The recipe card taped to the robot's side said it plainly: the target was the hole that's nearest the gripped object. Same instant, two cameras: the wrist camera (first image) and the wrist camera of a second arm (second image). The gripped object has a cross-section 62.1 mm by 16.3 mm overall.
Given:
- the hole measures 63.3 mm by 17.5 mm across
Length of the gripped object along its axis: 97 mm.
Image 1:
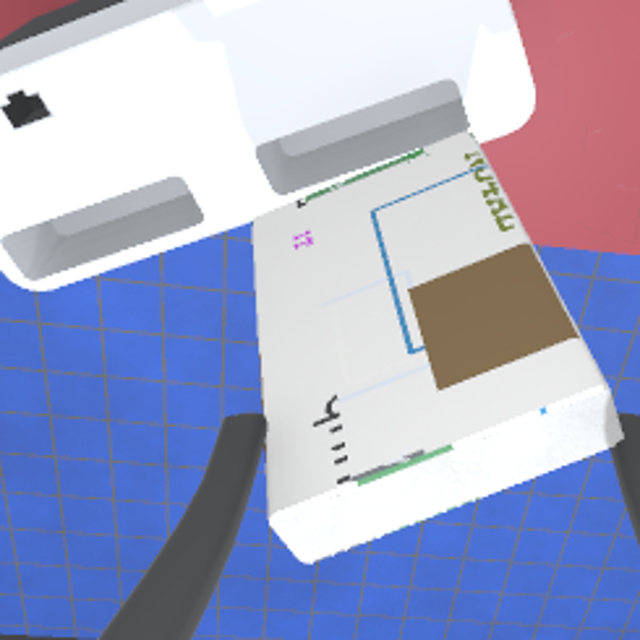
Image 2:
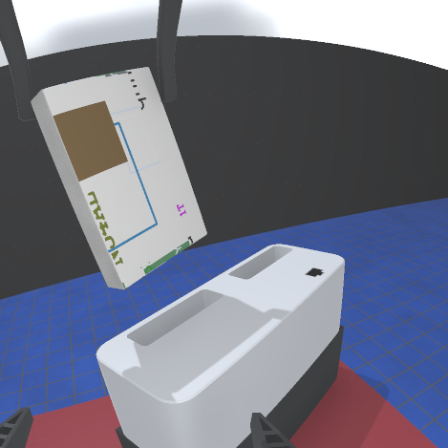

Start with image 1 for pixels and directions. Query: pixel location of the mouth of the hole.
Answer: (362, 139)
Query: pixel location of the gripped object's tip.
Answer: (370, 198)
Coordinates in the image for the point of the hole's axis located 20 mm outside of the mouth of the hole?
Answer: (360, 165)
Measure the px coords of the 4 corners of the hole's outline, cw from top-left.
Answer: (251, 147), (454, 75), (472, 130), (276, 198)
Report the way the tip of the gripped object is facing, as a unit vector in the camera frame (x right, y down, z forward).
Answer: [-0.20, -0.60, 0.78]
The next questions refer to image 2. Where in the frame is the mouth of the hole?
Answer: (178, 314)
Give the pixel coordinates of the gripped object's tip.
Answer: (160, 258)
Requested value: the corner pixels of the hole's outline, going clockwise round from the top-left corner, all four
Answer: (124, 336), (203, 288), (225, 294), (145, 347)
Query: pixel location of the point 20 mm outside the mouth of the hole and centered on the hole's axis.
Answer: (172, 282)
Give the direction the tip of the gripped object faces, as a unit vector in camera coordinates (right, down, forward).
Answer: [0.32, 0.84, 0.43]
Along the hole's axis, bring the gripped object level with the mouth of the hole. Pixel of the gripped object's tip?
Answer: (170, 313)
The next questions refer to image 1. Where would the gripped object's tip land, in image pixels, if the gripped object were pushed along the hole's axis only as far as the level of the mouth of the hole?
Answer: (372, 149)
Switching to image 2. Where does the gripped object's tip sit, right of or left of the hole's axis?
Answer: Left
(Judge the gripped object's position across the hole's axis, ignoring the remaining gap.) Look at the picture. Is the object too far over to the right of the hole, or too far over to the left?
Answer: left
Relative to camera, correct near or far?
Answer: Near
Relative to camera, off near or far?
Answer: Far
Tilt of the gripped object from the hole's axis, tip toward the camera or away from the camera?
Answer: Toward
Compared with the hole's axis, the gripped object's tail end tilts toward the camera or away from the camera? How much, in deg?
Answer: Away, 2°
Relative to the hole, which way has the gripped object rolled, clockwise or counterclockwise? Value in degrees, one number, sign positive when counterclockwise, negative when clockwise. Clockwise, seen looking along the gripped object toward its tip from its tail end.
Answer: 0
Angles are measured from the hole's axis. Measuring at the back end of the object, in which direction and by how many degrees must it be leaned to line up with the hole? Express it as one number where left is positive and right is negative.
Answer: -10°
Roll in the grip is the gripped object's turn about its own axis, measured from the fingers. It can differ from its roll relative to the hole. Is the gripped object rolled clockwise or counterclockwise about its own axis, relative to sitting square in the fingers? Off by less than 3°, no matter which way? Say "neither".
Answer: Counterclockwise
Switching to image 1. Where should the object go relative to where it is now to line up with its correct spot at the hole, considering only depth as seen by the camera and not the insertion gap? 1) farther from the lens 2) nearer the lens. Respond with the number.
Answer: 2
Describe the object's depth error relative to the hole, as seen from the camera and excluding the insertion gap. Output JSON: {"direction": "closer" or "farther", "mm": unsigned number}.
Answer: {"direction": "farther", "mm": 3.0}
